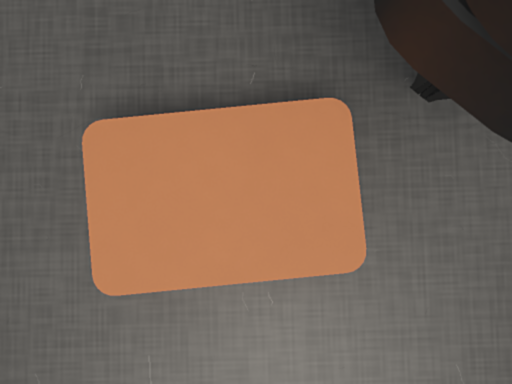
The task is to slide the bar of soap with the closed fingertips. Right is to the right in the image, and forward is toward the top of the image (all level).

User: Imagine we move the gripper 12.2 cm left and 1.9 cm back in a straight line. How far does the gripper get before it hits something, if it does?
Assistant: About 2.8 cm
